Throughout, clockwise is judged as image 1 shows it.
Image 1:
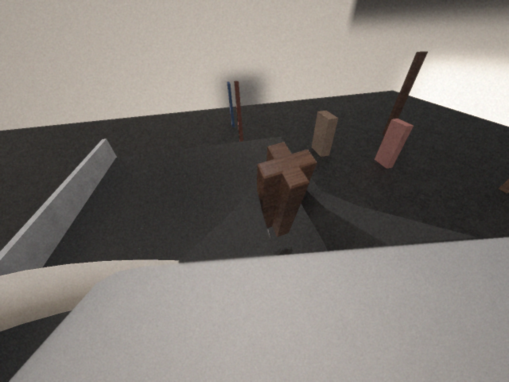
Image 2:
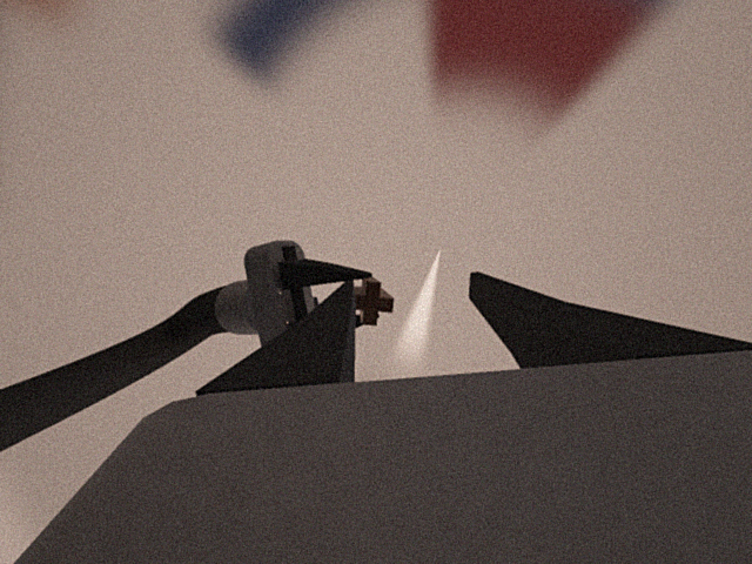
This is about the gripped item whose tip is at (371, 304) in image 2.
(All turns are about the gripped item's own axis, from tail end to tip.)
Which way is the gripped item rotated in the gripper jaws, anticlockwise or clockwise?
Anticlockwise
